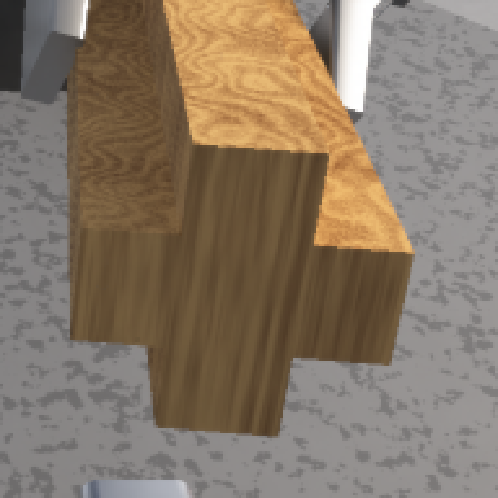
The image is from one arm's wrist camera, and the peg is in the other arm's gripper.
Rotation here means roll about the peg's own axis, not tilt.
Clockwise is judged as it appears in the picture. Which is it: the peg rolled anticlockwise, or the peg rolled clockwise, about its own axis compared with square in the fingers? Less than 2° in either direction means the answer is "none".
Anticlockwise
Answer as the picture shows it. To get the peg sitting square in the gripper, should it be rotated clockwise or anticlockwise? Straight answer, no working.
Clockwise
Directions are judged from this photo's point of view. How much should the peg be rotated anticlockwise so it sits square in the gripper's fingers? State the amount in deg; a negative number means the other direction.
-12
